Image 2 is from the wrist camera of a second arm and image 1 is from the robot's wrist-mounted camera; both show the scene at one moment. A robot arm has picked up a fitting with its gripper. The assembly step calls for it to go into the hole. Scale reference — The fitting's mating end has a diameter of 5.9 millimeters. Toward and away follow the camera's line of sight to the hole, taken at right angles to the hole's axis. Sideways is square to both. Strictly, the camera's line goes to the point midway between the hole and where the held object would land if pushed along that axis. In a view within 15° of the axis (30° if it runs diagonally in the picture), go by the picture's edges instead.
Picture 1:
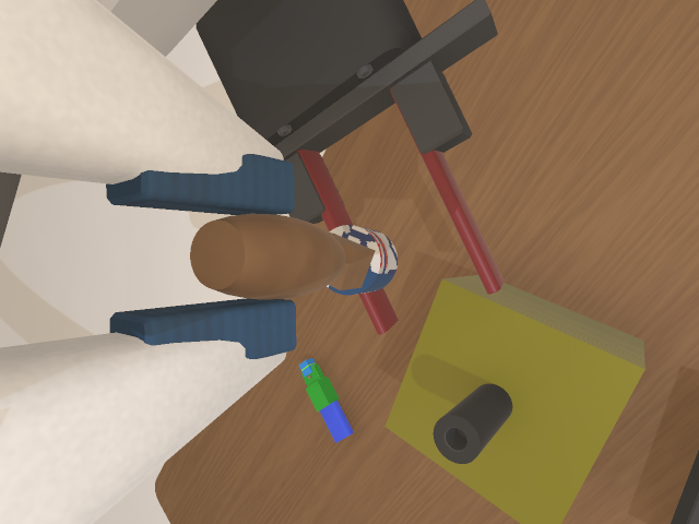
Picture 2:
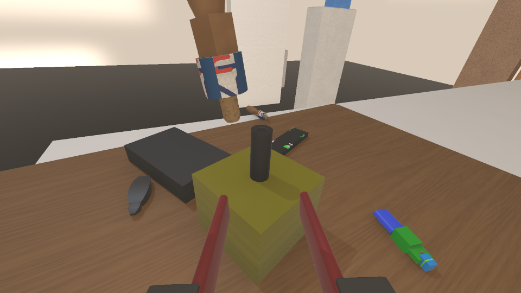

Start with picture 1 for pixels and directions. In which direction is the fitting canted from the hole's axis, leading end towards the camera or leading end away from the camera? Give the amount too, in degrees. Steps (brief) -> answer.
If it were straight, the fitting would be seen about 30° from end-on
It's seen about 19° from end-on
Its rear end leans 30 - 19 = 11° towards the camera, so its leading end points away from the camera
So: 11 deg away
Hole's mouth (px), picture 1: (455, 439)
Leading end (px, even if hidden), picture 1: (381, 261)
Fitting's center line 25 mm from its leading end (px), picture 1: (338, 259)
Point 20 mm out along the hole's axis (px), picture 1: (427, 468)
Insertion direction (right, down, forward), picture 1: [0.58, -0.02, 0.81]
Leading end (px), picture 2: (232, 120)
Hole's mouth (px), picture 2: (261, 129)
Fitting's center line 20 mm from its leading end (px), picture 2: (219, 58)
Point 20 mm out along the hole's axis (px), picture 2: (263, 98)
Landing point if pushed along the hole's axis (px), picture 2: (234, 182)
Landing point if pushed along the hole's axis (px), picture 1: (429, 260)
